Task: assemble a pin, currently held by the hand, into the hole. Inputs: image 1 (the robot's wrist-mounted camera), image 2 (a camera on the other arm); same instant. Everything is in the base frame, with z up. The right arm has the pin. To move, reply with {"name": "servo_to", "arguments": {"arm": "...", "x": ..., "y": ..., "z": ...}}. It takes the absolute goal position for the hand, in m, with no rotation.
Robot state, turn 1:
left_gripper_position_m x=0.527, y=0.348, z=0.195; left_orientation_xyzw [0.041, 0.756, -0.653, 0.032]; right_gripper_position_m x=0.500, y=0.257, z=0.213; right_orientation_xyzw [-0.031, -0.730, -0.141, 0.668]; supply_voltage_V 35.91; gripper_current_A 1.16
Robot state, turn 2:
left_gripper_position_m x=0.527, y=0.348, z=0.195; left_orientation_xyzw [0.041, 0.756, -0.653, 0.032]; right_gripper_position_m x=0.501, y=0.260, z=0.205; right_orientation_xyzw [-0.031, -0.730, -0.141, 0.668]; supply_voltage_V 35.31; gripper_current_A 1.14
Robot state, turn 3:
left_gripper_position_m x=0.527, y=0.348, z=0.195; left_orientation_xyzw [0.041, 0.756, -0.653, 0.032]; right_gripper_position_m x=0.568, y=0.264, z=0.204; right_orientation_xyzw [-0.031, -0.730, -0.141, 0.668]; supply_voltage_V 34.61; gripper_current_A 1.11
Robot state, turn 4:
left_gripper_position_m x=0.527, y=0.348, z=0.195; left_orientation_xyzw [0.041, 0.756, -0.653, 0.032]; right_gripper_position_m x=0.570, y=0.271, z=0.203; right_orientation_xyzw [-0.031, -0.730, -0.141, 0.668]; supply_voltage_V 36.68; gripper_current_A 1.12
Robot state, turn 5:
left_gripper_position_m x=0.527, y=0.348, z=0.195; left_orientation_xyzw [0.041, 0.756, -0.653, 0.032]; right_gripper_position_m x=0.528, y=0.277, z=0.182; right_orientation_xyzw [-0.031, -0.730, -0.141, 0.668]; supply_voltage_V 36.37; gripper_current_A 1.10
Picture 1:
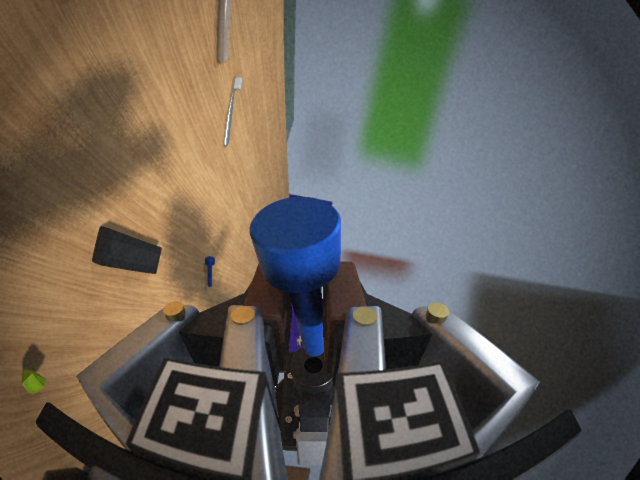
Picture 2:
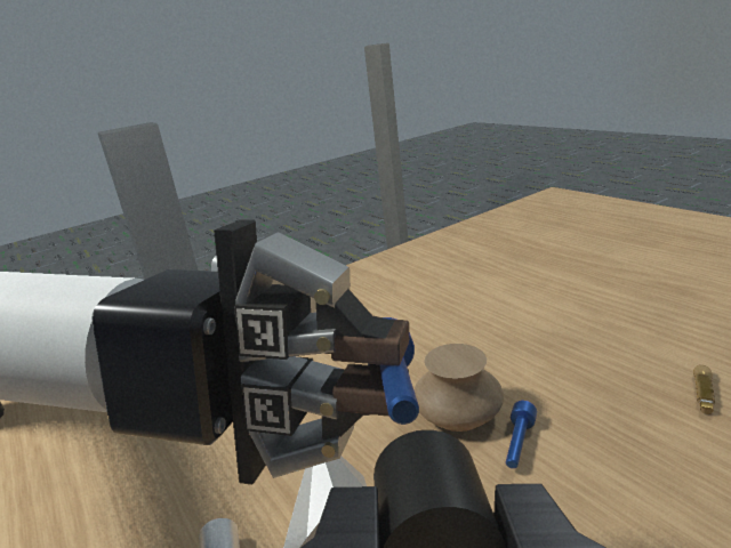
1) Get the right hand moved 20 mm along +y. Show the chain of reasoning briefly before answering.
Now at x=0.528, y=0.277, z=0.182
Move by x=0.000, y=0.020, z=0.000
x: 0.528 + 0.000 = 0.528
y: 0.277 + 0.020 = 0.297
z: 0.182 + 0.000 = 0.182
So: {"name": "servo_to", "arguments": {"arm": "right", "x": 0.528, "y": 0.297, "z": 0.182}}
